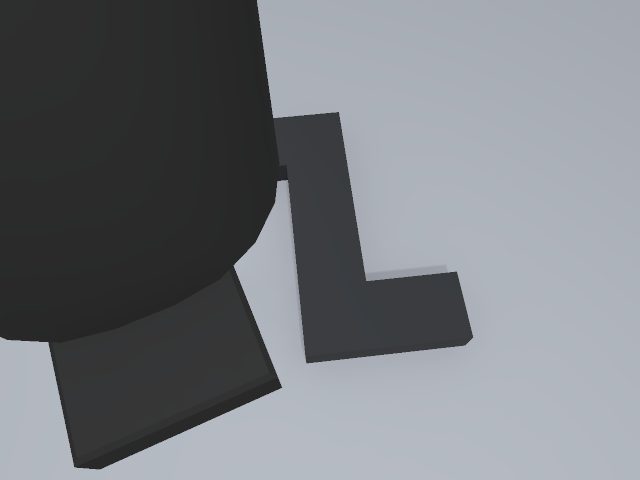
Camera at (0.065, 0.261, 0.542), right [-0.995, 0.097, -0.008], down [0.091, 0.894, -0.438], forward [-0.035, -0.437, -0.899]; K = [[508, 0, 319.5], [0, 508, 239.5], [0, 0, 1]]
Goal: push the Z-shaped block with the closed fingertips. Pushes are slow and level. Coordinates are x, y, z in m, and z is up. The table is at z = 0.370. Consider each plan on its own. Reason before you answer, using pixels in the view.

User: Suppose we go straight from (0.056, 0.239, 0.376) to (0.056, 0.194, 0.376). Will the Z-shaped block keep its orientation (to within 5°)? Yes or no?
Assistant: Center of mass: (324, 226)
Path: (347, 407) to (330, 274)
The line of the push goes through the center of mass.
That leaves almost no lever to turn it.
Answer: Yes

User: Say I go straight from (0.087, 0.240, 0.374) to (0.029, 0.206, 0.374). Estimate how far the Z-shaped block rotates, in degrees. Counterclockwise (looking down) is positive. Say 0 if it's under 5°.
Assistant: Center of mass: (324, 226)
Path: (250, 422) to (413, 301)
Looking along the push, its line passes 0.042 m right of the center of mass.
Pushing on the right turns it counterclockwise.
Answer: 31
